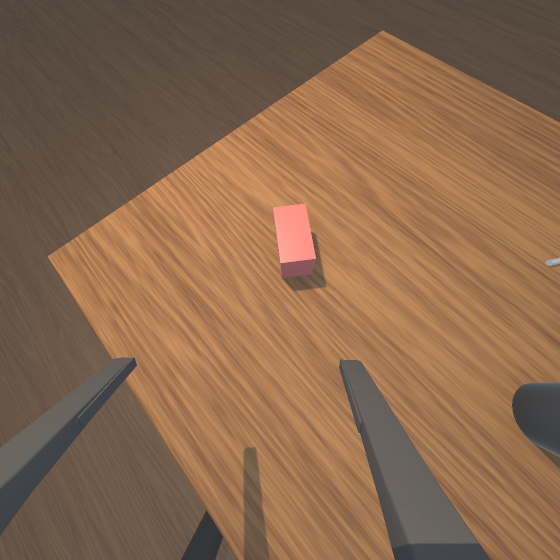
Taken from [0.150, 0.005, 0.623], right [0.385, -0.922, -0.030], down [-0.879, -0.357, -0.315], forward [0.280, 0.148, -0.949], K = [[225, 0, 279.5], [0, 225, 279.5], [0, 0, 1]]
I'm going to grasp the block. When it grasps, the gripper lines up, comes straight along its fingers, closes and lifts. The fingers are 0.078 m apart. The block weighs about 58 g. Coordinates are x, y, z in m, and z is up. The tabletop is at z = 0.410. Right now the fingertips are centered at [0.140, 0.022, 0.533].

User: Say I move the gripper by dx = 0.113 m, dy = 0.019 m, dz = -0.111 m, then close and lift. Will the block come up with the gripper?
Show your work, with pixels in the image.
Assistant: Open fingertips: [253, 240] and [331, 240]
Their height above the table: 0.012 m
Way in: clear.
The fingers overlap it by 0.037 m from their tips.
Width at the pads: 0.030 m
Once gripped, the pads press on it head-on.
Weight: about 58 g
Center of mass: [293, 242]
The pads can hold that.
Answer: Yes

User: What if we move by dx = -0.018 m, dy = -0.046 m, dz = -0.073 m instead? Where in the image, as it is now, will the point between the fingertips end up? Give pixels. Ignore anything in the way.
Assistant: [313, 416]

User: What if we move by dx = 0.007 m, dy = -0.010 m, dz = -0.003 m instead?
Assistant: [268, 355]

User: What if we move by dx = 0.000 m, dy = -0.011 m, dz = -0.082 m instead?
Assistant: [274, 365]

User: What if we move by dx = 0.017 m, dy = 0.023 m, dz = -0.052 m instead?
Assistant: [233, 318]

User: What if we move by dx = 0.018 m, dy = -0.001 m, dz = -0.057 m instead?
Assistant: [268, 333]

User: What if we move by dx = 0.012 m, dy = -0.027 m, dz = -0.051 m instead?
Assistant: [303, 357]

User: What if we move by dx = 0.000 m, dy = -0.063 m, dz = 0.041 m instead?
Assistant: [521, 525]
